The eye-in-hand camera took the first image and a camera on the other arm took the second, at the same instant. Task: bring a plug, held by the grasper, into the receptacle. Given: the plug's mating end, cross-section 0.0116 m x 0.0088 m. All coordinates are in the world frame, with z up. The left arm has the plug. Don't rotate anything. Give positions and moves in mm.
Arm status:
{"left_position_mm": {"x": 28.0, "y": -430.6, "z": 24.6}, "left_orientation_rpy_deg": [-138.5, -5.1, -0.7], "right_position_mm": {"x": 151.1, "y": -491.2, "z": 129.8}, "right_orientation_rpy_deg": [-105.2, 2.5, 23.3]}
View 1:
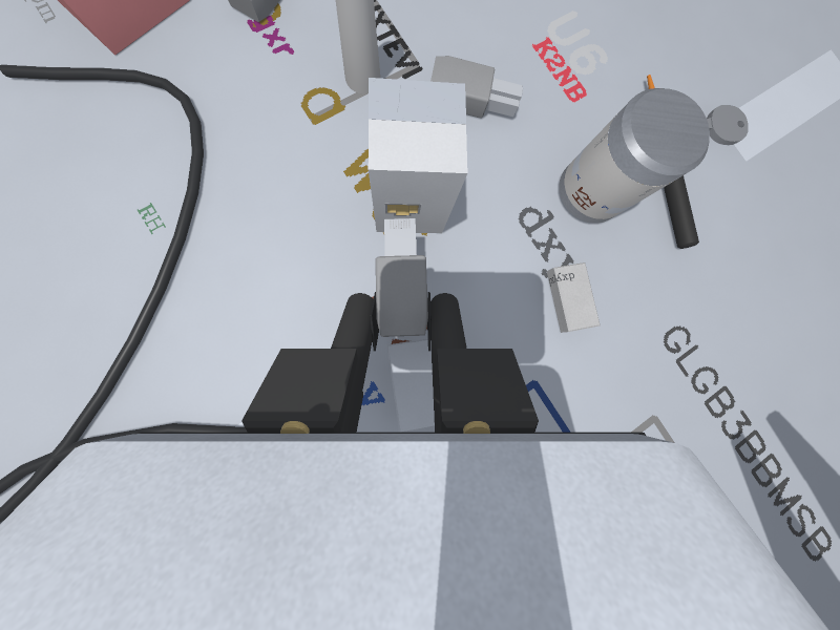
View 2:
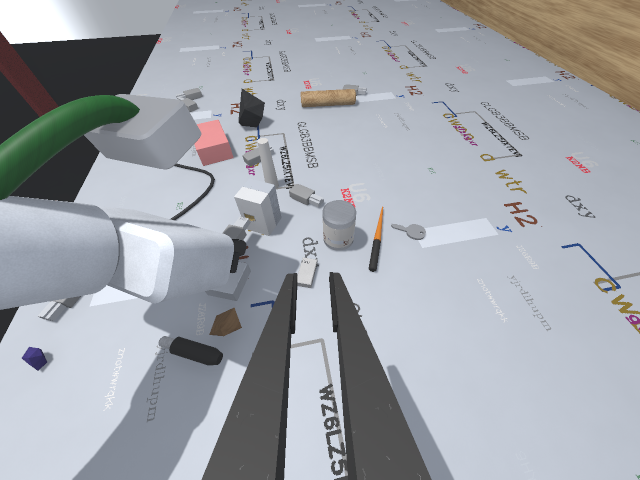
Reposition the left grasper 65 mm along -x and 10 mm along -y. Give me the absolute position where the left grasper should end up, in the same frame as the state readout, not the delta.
{"x": -37.0, "y": -440.6, "z": 24.6}
